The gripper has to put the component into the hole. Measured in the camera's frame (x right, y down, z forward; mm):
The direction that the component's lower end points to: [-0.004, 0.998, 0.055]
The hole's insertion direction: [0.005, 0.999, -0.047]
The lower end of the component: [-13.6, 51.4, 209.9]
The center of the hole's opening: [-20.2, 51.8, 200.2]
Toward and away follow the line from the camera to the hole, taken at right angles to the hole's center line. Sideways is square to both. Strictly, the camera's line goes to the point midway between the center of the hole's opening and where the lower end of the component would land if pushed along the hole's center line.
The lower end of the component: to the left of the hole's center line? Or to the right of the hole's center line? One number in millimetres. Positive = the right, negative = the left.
7.4
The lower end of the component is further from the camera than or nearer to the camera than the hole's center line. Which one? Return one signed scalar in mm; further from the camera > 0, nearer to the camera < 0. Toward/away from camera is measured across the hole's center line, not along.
9.1
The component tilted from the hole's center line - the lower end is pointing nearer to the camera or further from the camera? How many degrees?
further, 6 degrees
